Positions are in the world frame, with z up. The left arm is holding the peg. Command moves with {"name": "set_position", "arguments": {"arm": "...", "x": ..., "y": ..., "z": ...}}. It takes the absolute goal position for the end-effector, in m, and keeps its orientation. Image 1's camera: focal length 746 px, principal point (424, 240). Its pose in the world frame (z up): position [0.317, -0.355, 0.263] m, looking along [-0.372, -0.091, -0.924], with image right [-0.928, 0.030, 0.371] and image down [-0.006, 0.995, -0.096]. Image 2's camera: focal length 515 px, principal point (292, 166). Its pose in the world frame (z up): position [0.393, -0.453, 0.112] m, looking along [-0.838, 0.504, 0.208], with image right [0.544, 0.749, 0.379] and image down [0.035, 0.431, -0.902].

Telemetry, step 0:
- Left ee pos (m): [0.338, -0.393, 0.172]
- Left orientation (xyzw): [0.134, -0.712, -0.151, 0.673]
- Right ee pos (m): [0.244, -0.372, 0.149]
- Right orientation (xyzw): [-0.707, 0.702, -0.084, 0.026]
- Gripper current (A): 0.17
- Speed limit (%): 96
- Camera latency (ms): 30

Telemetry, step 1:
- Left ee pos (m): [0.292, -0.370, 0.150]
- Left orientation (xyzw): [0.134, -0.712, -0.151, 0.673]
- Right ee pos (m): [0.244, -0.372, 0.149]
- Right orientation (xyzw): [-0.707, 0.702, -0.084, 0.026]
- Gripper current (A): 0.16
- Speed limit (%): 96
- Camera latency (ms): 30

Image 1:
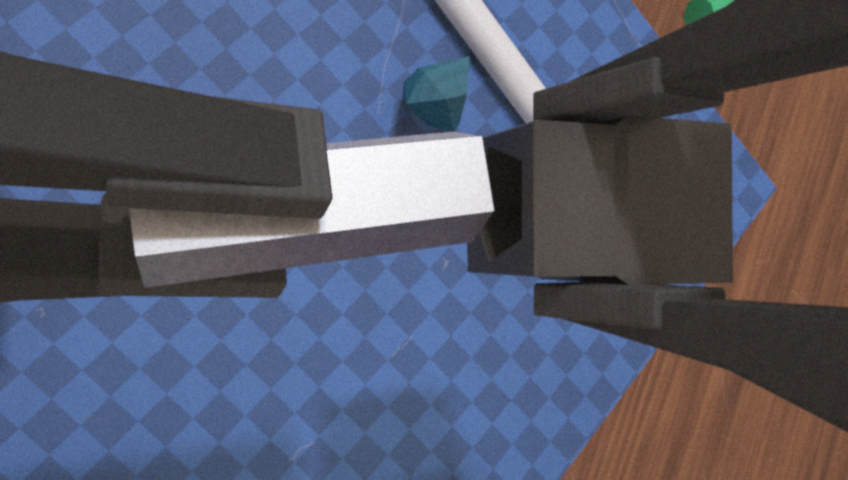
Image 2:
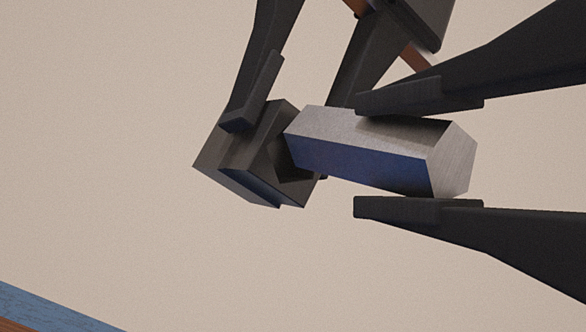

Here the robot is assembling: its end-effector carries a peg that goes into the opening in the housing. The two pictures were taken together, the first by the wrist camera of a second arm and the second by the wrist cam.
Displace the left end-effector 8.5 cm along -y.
{"name": "set_position", "arguments": {"arm": "left", "x": 0.292, "y": -0.455, "z": 0.150}}
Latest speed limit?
96%
